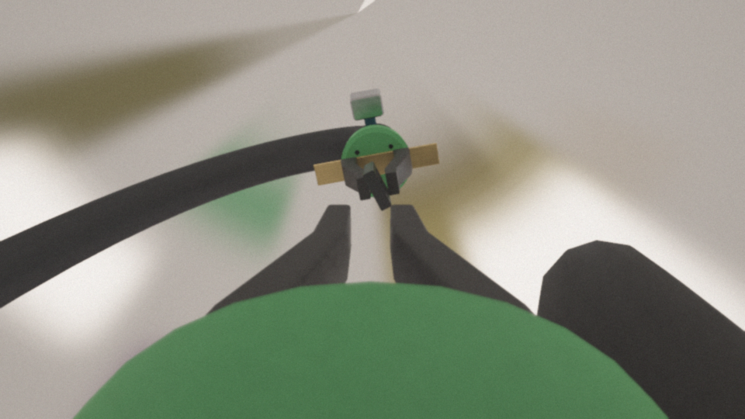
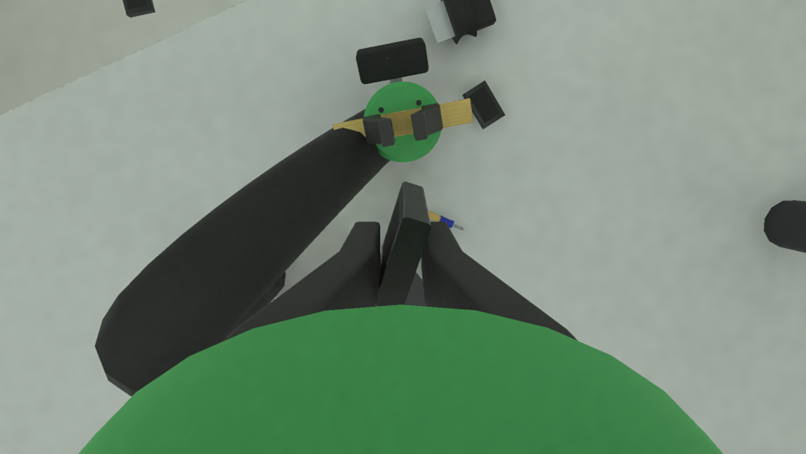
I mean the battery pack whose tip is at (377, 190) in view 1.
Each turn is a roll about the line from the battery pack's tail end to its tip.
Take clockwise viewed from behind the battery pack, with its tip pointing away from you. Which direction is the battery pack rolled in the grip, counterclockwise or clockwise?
clockwise

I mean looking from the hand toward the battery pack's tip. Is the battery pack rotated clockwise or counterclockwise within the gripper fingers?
clockwise
